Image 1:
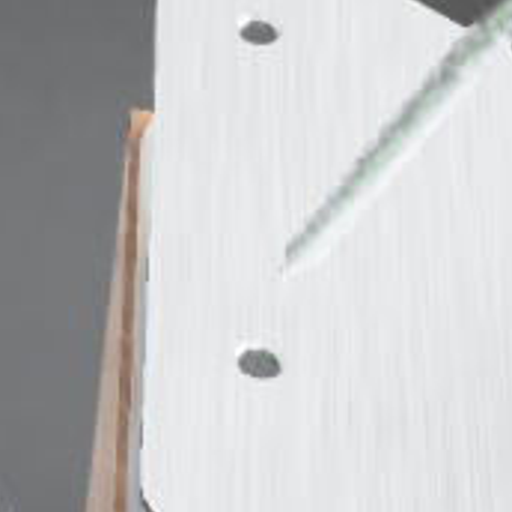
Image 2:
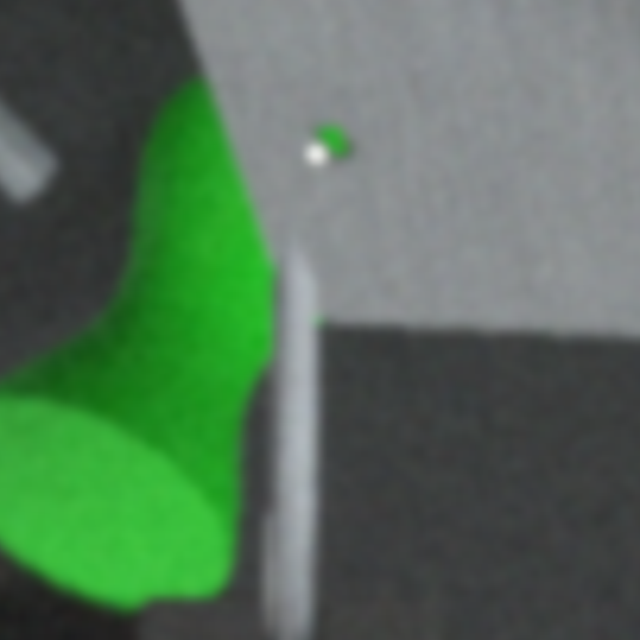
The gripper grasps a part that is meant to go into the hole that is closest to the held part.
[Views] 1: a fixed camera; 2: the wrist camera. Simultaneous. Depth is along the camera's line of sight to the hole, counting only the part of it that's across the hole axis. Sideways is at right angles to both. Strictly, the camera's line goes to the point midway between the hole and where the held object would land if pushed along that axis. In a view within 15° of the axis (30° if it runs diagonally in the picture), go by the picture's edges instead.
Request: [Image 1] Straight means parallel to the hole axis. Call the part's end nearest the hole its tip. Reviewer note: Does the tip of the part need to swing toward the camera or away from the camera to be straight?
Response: The tip needs to swing 6° toward the camera.

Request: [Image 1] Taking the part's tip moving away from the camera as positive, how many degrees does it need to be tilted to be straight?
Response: -6°

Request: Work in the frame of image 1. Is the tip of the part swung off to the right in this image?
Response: No.

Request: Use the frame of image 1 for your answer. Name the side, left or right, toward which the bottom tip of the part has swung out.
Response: left

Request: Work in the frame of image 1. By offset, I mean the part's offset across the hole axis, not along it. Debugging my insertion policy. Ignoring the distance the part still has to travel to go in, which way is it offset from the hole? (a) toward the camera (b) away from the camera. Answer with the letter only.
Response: a

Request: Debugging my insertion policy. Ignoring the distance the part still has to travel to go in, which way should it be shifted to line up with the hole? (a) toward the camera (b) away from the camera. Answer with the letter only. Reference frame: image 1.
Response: b
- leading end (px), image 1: [280, 277]
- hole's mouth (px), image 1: [259, 359]
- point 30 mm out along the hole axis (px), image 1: [291, 157]
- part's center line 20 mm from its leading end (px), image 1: [370, 172]
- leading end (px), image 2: [293, 238]
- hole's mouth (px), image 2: [331, 146]
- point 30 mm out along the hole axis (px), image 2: [221, 340]
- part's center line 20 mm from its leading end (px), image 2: [291, 394]
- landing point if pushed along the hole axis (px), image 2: [339, 155]
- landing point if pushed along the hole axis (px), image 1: [265, 368]
